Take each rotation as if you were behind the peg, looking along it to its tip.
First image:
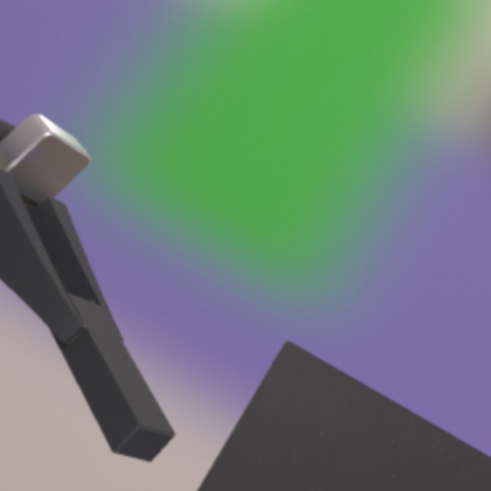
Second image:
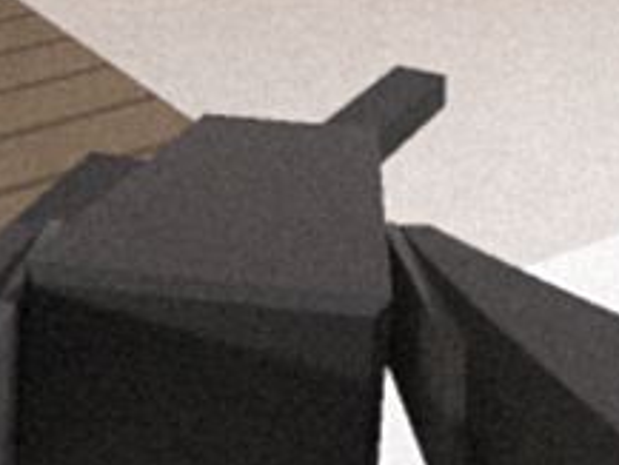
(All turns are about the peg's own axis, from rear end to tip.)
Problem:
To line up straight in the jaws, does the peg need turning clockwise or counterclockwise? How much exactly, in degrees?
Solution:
4 degrees counterclockwise

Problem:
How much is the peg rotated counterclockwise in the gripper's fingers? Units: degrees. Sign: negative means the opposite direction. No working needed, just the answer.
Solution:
-4
